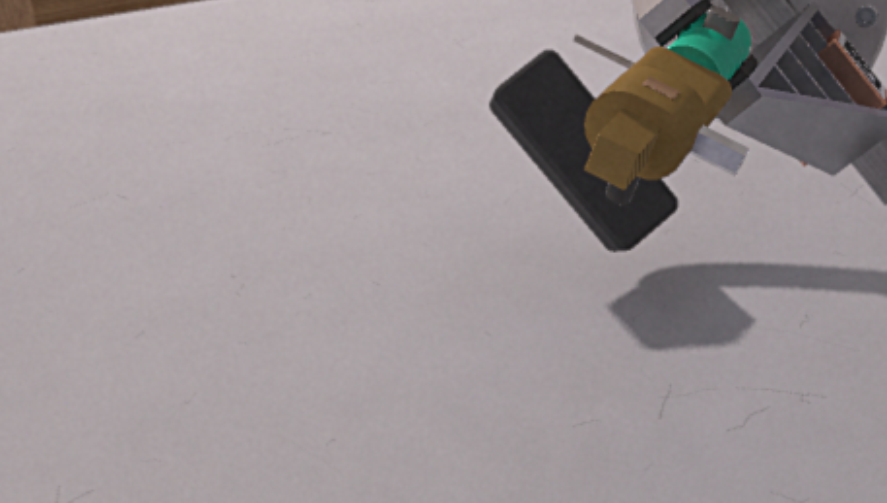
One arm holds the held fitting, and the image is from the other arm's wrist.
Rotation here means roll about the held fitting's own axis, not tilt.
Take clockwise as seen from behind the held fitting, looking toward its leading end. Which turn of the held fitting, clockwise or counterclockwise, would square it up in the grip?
Counterclockwise
